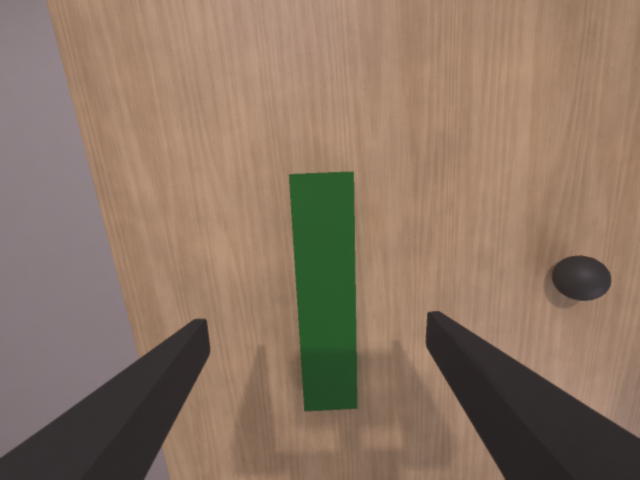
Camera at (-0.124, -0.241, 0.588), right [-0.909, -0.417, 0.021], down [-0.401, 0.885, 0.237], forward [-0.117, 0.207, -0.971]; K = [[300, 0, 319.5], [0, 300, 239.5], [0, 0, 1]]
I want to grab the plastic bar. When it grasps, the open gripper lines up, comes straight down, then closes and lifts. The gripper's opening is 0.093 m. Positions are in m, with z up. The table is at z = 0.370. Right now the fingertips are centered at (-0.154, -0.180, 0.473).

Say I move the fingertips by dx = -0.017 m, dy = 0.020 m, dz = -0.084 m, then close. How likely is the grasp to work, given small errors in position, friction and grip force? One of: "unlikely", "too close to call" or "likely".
too close to call

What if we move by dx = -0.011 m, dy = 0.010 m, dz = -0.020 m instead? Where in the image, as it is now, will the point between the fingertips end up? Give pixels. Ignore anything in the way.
(329, 334)

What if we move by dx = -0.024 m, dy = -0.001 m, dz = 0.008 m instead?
(372, 361)
